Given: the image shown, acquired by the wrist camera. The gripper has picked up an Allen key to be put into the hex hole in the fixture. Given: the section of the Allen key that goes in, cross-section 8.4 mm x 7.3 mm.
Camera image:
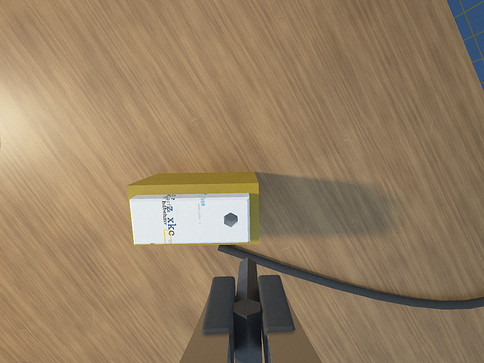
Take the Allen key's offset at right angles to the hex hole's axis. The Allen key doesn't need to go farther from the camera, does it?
No, it doesn't.
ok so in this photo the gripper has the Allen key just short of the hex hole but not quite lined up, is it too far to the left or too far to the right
too far to the right
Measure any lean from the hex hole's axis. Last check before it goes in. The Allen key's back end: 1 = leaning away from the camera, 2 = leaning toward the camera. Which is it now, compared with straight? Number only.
2
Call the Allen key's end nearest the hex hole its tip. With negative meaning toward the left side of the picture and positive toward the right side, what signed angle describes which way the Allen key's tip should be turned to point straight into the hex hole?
-2°
